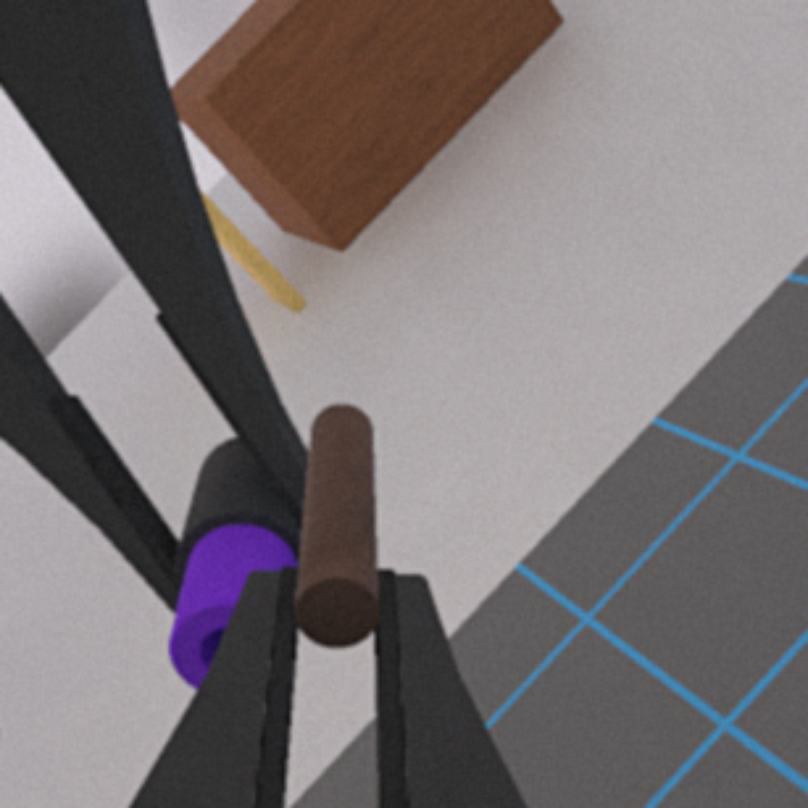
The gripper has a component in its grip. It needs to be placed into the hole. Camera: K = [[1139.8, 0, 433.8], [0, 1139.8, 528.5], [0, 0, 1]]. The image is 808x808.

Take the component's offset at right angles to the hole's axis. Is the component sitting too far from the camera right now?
No
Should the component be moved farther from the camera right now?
Yes
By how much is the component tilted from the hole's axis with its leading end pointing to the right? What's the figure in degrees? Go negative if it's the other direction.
0
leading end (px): (342, 432)
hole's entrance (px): (229, 652)
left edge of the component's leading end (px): (311, 428)
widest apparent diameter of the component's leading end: 63 px
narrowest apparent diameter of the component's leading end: 57 px
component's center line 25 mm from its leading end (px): (338, 581)
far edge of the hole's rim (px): (227, 677)
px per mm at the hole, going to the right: 10.5
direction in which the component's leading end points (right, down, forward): [-0.06, -0.48, 0.88]
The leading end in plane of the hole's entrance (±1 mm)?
yes
